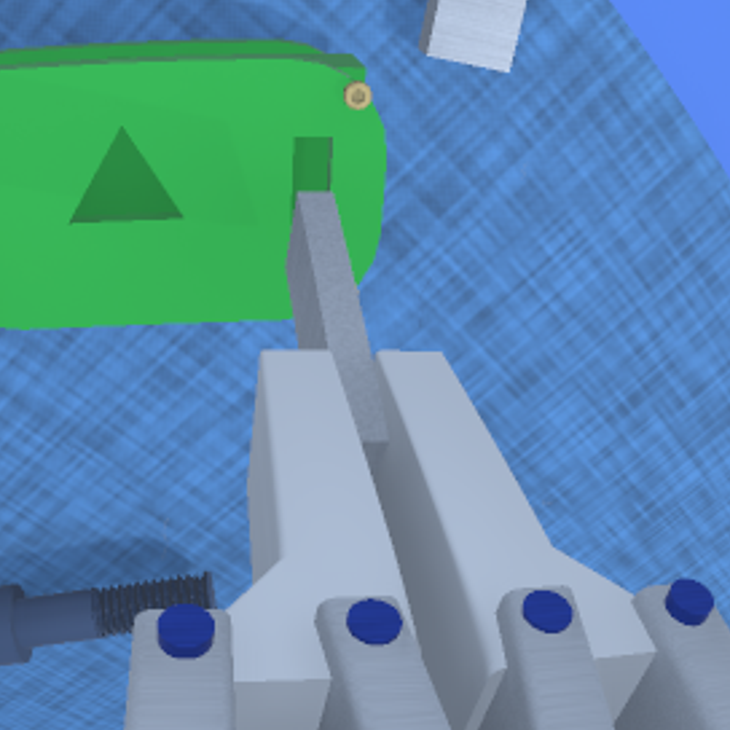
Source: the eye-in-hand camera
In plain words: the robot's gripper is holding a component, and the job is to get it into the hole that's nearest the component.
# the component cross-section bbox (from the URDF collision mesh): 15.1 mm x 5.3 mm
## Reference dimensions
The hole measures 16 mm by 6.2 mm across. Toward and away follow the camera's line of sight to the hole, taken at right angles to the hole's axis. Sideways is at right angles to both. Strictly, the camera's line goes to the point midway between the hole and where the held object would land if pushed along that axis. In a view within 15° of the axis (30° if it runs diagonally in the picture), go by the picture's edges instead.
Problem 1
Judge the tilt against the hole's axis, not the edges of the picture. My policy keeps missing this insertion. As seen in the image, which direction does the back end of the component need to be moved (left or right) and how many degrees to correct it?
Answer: Right, 7.7 degrees

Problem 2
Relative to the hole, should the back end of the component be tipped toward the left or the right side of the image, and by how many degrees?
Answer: Toward the right side, 7.7 degrees

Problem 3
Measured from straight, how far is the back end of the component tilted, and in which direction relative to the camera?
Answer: 15.4°, away from the camera

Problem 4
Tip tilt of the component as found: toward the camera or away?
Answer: As found, the tip is tilted 15.4° toward the camera.

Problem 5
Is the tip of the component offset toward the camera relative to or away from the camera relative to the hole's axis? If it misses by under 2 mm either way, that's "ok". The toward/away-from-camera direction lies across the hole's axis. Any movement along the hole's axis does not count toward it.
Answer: away

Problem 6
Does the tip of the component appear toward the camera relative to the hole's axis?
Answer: no

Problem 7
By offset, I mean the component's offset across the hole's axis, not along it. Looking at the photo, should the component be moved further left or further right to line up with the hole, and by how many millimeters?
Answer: Further right, 3 mm

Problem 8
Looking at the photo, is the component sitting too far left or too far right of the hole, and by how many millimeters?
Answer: Too far left, 3 mm
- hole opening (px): [311, 184]
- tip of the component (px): [308, 230]
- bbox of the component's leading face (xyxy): [285, 191, 333, 266]
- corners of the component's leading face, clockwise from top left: [297, 191], [333, 192], [318, 266], [285, 266]
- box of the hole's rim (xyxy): [290, 137, 333, 231]
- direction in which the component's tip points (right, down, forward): [0.00, -0.78, 0.62]
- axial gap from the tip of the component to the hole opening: 9 mm
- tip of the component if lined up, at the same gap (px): [322, 206]
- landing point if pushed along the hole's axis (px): [298, 207]
